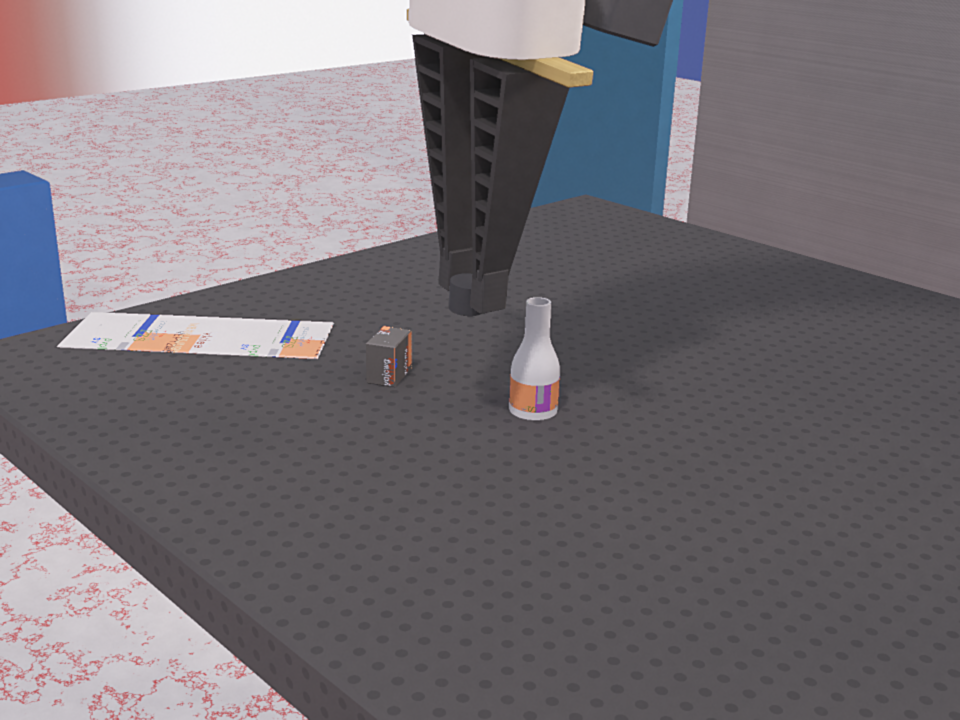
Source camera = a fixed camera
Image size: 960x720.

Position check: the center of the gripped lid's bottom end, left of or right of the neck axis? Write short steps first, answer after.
Bottom at (467, 308), neck at (538, 301)
Gap along the axis ≈ 4.6 mm
Pushed straight on, it lands at (466, 317)
Its miss has a component of 71.2 px left
Scale that way ≈ 2.05 px/mm
Offset = 71.2 / 2.05 = 34.7 mm
So: left
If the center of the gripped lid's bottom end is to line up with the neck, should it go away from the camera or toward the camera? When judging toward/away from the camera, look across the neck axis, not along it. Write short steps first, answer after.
Bottom at (467, 308), neck at (538, 301)
Gap along the axis ≈ 4.6 mm
Pushed straight on, it lands at (466, 317)
Its miss has a component of 18.5 px toward the camera
Scale that way ≈ 0.73 px/mm
Offset = 18.5 / 0.73 = 25.3 mm
So: away
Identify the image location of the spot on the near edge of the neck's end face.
(539, 305)
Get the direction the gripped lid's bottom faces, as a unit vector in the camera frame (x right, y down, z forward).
[-0.08, 0.88, 0.46]
